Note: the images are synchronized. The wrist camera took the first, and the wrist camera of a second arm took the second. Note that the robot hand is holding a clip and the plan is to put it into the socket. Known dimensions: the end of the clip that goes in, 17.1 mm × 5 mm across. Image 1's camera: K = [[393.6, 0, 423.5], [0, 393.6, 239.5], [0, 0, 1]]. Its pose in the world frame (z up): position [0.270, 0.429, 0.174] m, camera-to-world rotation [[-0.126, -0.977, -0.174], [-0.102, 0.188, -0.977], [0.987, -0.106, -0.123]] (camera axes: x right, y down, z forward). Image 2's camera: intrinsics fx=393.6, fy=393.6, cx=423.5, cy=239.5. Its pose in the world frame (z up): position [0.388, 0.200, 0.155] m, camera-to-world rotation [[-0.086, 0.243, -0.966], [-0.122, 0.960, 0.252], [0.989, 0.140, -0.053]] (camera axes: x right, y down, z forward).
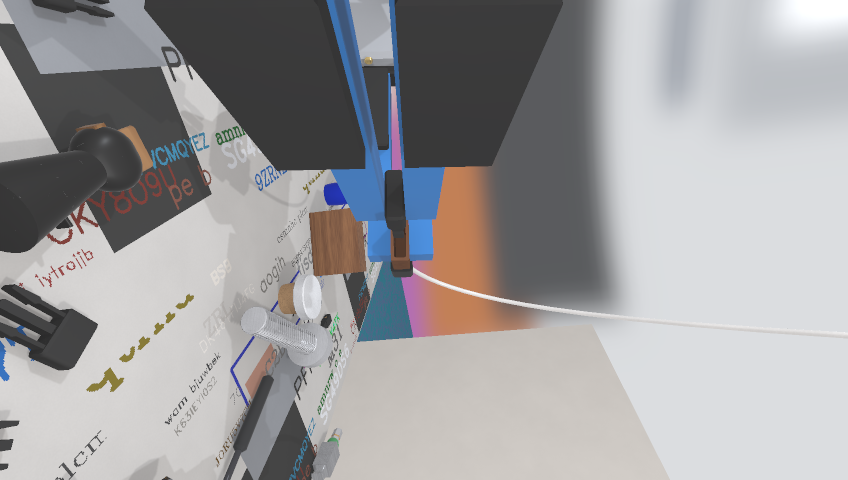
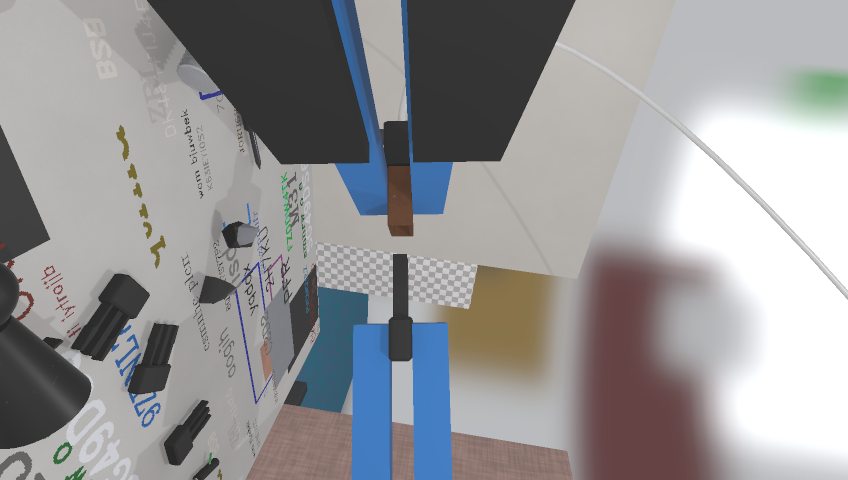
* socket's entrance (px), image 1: (399, 239)
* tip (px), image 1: (398, 222)
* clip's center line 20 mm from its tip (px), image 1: (396, 208)
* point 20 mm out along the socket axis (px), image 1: (398, 228)
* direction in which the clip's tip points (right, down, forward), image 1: [-0.02, 0.26, 0.97]
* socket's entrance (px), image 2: (401, 231)
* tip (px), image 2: (400, 257)
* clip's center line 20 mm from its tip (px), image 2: (401, 311)
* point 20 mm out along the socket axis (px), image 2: (401, 281)
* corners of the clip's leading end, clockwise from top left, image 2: (392, 254), (406, 253), (408, 259), (395, 260)
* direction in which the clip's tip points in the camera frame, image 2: [-0.02, -0.98, 0.19]
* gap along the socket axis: 11.2 mm
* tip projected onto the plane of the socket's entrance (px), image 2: (400, 228)
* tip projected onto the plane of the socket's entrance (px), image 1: (399, 229)

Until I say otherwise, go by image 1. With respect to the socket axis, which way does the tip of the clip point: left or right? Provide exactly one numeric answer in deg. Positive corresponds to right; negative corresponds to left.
0.0

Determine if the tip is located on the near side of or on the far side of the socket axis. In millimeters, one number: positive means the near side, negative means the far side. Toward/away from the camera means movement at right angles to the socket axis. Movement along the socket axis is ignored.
-5.6

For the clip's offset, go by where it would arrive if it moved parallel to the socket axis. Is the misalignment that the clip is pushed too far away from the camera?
Yes
